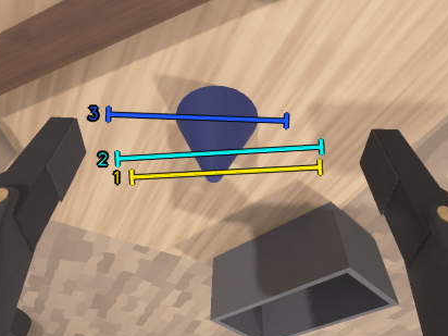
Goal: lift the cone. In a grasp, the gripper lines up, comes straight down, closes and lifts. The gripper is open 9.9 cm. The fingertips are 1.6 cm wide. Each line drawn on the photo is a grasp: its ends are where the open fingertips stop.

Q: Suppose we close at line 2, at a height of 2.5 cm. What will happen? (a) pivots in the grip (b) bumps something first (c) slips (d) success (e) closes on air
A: d
